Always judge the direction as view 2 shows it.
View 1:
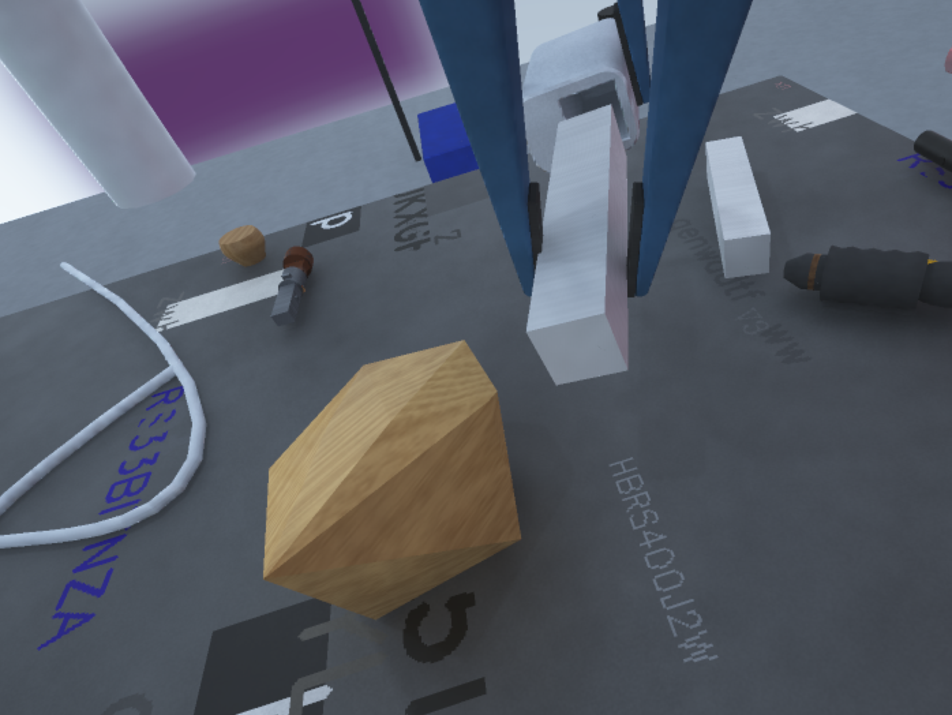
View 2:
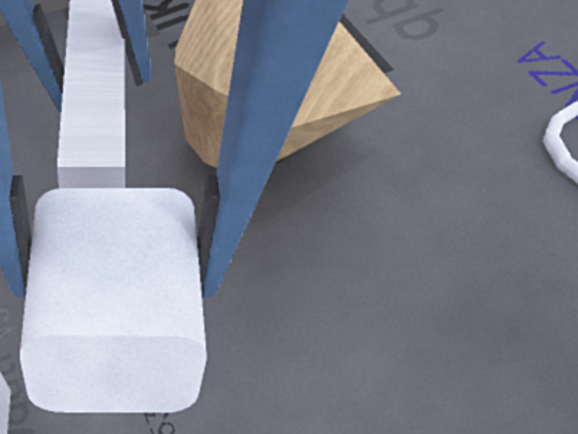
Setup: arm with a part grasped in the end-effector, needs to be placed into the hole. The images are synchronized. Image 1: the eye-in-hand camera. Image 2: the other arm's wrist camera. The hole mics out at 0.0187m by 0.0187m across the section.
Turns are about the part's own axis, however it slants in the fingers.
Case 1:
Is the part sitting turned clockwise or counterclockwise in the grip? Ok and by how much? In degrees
clockwise, 19 degrees
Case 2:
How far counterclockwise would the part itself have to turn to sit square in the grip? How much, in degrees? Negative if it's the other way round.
19
